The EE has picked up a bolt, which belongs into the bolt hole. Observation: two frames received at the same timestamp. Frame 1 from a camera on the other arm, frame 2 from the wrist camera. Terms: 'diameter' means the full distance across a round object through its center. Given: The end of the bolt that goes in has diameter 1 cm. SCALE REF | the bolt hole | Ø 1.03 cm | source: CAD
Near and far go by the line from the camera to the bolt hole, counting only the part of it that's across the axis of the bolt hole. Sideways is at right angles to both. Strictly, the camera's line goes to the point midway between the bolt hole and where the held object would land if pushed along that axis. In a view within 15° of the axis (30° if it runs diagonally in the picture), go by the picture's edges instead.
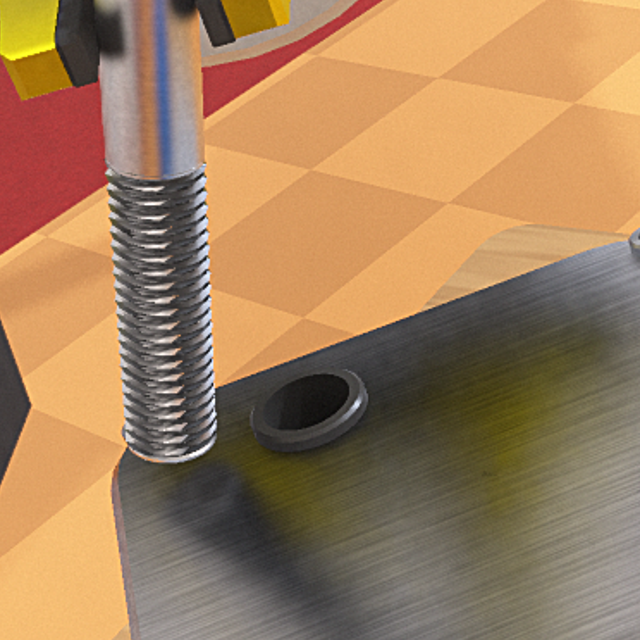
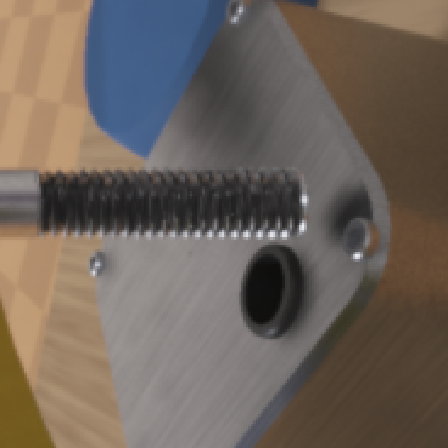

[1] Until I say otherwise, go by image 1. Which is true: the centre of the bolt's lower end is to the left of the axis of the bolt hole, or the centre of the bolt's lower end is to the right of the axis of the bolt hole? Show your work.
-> Tip at [171, 439], bolt hole at [306, 401]
Gap along the axis ≈ 2.4 mm
Pushed straight in, it lands at [179, 456]
Its miss has a component of 137.7 px to the left
Scale that way ≈ 9.07 px/mm
Offset = 137.7 / 9.07 = 15.2 mm
=> left
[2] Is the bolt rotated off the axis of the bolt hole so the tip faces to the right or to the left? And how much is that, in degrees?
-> left, 18°
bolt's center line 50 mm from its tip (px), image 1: [147, 12]
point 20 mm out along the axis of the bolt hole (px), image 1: [246, 257]
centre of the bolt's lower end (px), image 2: [297, 203]
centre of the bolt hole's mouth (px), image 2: [263, 289]
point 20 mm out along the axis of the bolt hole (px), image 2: [130, 259]
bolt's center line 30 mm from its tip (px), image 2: [70, 203]
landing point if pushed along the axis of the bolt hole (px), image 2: [314, 206]
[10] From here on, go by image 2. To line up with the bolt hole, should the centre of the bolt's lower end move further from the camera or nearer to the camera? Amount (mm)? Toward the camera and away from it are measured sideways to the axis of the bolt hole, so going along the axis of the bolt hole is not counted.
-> further, 8.3 mm
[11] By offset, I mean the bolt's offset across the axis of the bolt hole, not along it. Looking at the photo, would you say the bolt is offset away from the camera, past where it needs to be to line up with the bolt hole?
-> No
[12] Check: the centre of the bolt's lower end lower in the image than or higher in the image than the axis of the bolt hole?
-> higher
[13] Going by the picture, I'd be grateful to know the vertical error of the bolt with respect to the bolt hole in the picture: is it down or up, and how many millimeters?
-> Up, 12.7 mm
